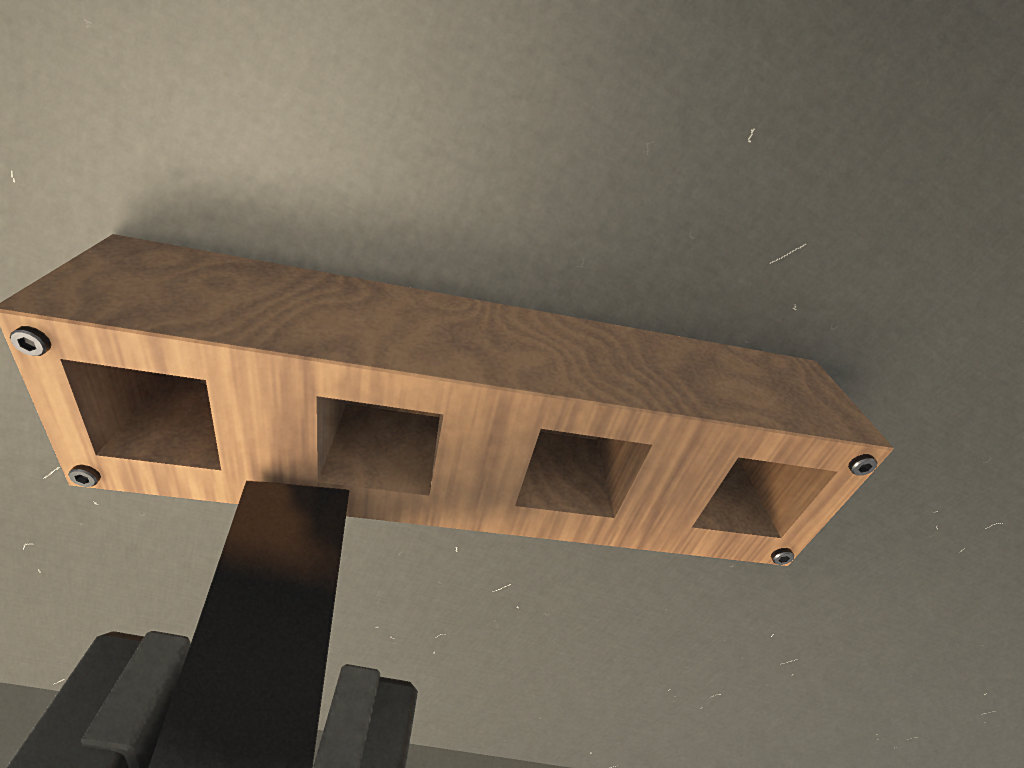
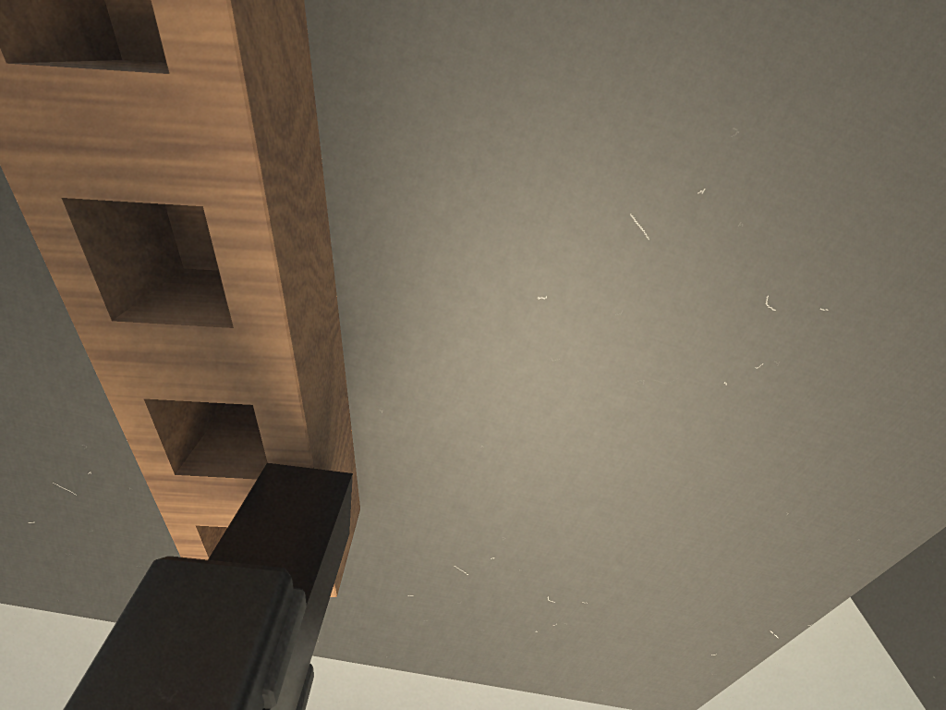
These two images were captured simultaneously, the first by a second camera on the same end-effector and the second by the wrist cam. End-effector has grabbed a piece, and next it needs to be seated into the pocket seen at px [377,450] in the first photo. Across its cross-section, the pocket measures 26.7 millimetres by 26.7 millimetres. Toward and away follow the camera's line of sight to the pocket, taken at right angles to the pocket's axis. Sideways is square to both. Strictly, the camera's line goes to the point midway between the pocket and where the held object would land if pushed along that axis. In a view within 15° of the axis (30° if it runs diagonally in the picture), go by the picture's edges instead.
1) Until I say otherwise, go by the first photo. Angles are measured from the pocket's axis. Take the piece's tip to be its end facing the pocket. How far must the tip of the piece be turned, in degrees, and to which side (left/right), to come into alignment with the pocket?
7 degrees, right
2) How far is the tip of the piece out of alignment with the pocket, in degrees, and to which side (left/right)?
7 degrees, left
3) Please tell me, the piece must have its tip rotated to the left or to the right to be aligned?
To the right.
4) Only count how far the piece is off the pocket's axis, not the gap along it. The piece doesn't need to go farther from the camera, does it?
No, it doesn't.
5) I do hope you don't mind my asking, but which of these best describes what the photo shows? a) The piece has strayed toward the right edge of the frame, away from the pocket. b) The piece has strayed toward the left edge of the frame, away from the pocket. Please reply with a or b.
b
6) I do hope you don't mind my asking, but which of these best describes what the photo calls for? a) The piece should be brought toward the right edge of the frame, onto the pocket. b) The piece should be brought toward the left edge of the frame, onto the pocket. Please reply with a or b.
a
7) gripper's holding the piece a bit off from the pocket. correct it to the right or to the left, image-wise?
to the right
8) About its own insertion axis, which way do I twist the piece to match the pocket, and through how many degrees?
Counterclockwise, through 6 degrees.
